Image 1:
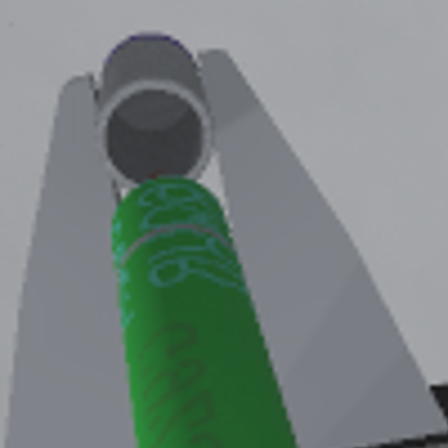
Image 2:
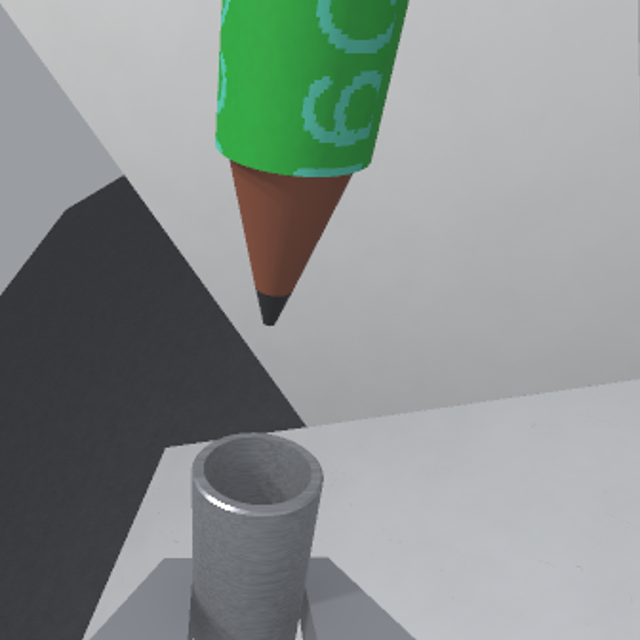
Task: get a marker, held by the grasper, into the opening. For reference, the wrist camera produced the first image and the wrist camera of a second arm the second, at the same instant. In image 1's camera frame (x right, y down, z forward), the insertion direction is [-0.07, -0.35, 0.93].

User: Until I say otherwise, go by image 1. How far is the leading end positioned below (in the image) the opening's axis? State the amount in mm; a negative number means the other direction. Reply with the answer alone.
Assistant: 0.0
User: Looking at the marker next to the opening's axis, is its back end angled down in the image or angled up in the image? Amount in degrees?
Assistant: down, 8°
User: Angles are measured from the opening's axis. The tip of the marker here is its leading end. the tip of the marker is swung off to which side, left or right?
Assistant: left
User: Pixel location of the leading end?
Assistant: (156,174)
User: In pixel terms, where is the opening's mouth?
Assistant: (154,138)
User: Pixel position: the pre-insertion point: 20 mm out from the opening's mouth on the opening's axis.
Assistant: (156,171)
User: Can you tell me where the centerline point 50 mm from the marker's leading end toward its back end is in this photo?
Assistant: (196,359)
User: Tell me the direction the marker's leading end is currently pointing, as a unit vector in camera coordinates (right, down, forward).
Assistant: [-0.13, -0.47, 0.87]
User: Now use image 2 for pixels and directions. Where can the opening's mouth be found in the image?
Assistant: (257,468)
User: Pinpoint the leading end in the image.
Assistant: (269,322)
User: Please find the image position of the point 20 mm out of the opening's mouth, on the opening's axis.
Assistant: (268,335)
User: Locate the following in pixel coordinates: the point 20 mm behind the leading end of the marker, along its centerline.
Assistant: (296,127)
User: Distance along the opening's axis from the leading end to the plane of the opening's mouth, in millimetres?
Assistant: 21.5 mm
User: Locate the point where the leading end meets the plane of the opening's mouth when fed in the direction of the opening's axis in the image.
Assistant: (257,468)
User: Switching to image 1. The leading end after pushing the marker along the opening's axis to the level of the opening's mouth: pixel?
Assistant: (154,138)
